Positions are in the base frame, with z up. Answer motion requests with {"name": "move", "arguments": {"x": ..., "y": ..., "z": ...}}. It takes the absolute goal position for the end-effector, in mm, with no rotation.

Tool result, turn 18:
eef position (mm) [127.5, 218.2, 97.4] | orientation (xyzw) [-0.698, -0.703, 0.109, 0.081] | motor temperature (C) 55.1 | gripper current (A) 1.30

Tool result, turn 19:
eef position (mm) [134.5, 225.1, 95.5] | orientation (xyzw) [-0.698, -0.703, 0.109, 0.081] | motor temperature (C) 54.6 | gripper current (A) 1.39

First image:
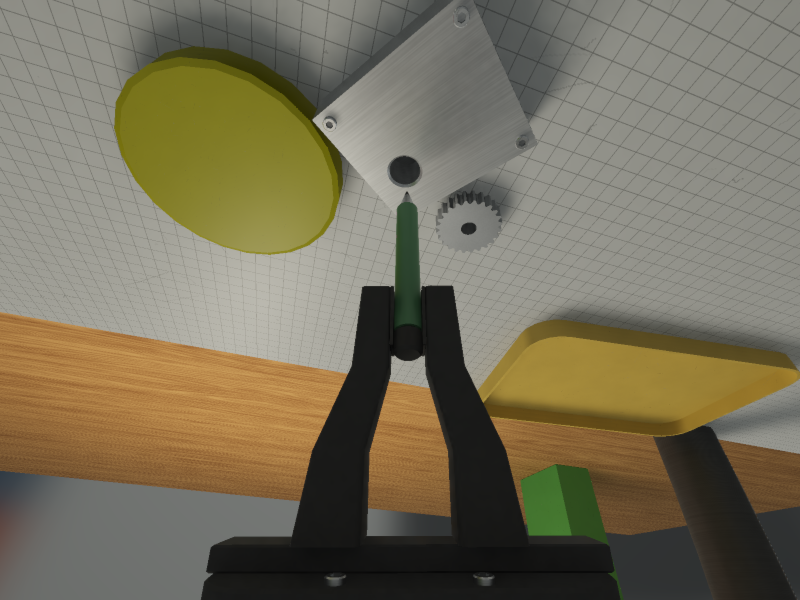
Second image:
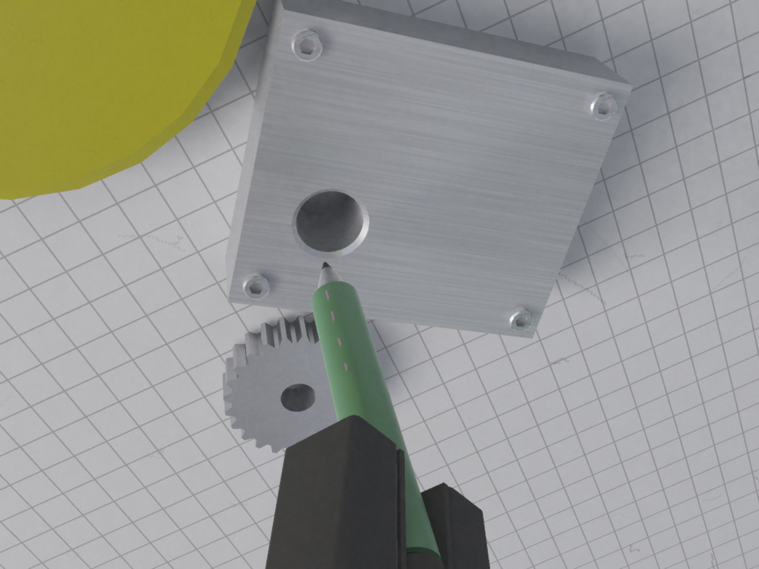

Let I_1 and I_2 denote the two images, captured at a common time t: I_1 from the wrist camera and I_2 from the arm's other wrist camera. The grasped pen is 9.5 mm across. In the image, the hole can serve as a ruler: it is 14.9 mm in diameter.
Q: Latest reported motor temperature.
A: 54.6 C
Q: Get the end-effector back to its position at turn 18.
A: {"name": "move", "arguments": {"x": 127.5, "y": 218.2, "z": 97.4}}
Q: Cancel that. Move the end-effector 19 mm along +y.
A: {"name": "move", "arguments": {"x": 134.5, "y": 244.1, "z": 95.5}}
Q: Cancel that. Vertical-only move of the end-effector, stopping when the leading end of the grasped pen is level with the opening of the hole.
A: {"name": "move", "arguments": {"x": 134.5, "y": 225.1, "z": 85.4}}
